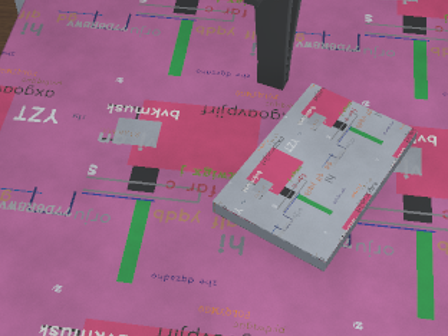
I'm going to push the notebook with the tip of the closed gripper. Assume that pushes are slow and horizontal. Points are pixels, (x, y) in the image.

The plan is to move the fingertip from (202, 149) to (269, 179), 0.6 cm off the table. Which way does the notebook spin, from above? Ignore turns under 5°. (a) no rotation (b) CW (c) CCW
c
